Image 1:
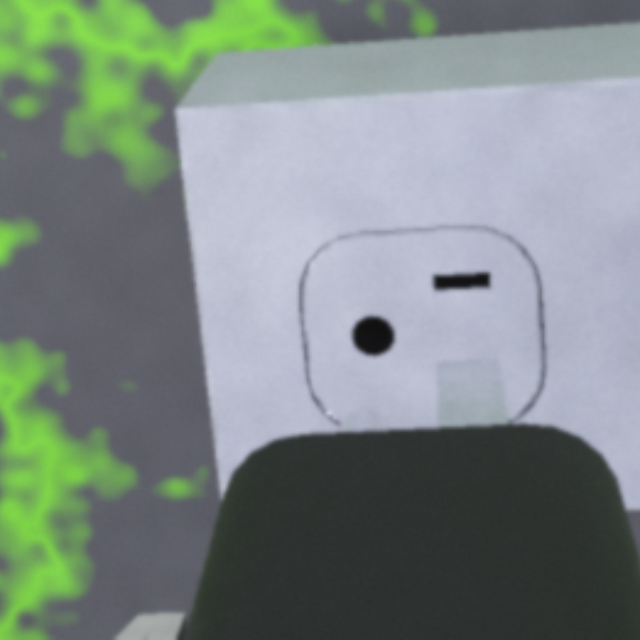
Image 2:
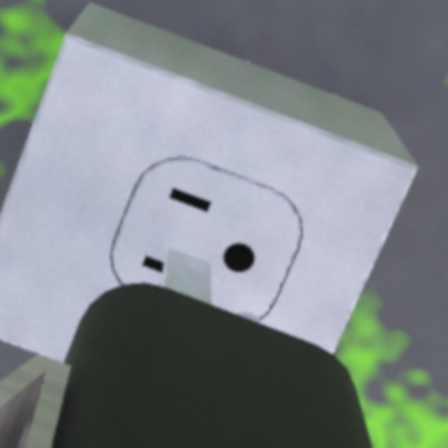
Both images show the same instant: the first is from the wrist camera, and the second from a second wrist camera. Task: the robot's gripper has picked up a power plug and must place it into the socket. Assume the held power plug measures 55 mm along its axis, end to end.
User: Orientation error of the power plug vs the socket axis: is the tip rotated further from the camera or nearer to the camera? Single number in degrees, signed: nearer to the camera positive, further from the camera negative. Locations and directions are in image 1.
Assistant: 0
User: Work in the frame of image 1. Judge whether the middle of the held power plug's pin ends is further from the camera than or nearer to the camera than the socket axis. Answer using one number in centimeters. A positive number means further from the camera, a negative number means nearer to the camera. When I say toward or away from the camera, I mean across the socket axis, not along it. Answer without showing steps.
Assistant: 0.0
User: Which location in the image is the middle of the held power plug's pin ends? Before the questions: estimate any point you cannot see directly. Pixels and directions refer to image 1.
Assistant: (421, 424)
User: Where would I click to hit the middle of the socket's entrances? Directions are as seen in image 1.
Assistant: (422, 333)
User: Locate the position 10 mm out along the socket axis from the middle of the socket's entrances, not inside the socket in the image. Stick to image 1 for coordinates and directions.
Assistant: (422, 372)
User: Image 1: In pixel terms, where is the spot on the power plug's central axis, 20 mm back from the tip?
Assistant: (422, 542)
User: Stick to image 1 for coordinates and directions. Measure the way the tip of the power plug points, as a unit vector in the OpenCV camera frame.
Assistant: [0.06, -0.21, 0.97]
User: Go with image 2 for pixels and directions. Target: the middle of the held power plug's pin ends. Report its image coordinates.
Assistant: (205, 311)
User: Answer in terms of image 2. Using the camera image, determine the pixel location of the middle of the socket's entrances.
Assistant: (205, 245)
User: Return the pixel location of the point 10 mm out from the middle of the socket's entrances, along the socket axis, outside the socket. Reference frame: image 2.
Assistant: (205, 272)
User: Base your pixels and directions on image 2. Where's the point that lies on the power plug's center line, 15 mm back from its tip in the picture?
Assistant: (205, 370)
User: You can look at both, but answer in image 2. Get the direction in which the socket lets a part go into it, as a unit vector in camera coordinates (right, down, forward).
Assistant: [0.06, -0.18, 0.98]
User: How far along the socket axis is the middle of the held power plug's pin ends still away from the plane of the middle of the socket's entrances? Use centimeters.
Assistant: 2.2 cm
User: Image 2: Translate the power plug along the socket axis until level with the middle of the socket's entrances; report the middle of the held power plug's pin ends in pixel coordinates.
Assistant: (205, 245)
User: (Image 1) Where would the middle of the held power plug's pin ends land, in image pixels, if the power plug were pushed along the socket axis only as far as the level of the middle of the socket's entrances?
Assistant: (422, 332)
